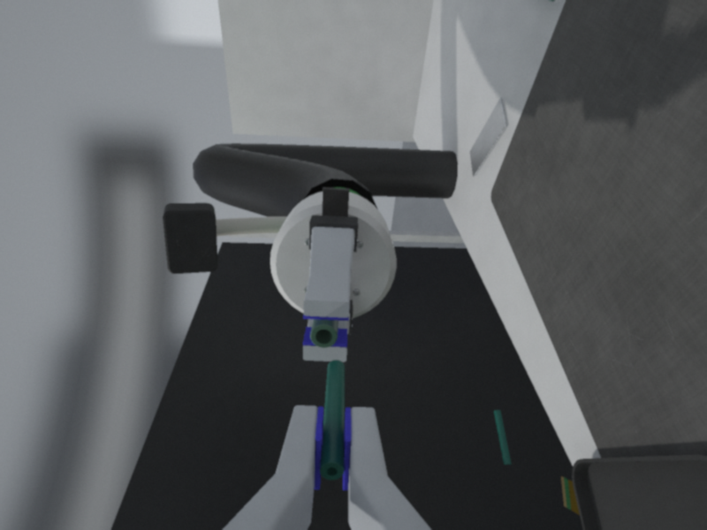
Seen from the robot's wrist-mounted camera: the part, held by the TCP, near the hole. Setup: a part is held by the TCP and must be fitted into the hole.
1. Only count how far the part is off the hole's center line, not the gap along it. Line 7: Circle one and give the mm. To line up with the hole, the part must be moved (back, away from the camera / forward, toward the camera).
Forward, toward the camera, 7 mm

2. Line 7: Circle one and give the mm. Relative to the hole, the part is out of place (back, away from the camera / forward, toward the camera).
Back, away from the camera, 7 mm

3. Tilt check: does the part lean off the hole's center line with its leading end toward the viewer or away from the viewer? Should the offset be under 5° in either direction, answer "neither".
neither
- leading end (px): (336, 367)
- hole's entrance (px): (323, 336)
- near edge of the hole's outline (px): (324, 329)
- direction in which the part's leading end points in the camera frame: [-0.02, -0.35, 0.94]
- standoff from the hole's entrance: 13 mm
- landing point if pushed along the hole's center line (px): (337, 351)
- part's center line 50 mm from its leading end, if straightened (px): (330, 459)
